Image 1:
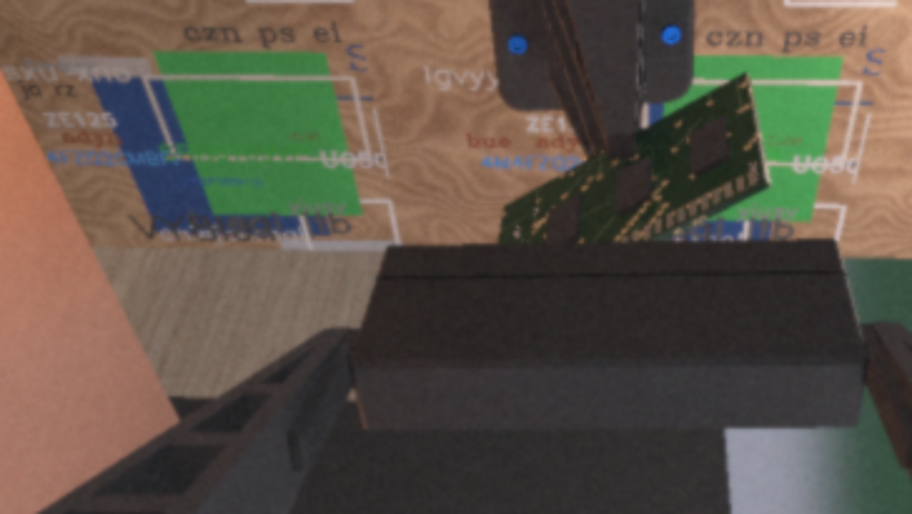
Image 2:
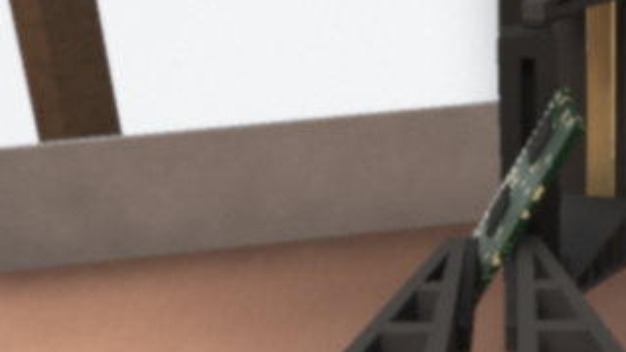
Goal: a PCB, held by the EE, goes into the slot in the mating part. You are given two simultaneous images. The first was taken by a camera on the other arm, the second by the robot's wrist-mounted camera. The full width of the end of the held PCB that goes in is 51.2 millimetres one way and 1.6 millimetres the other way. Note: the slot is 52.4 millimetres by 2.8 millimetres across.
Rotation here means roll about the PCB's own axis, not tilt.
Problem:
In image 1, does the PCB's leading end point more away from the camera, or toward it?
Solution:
toward
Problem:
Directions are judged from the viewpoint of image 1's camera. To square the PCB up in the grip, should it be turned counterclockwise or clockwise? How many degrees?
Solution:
31° clockwise
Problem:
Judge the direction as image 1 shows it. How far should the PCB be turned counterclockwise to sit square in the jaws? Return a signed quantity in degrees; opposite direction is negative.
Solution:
-31
